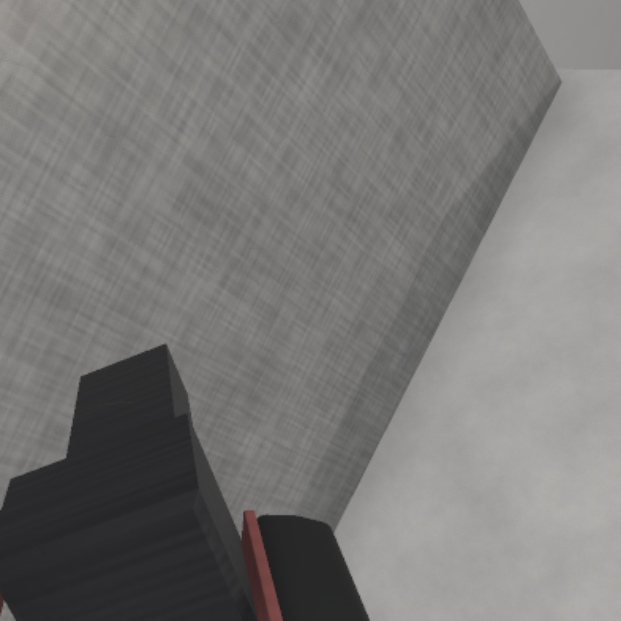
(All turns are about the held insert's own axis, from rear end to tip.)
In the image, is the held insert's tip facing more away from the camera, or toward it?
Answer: Away
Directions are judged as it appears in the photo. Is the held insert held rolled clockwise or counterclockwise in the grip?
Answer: Counterclockwise
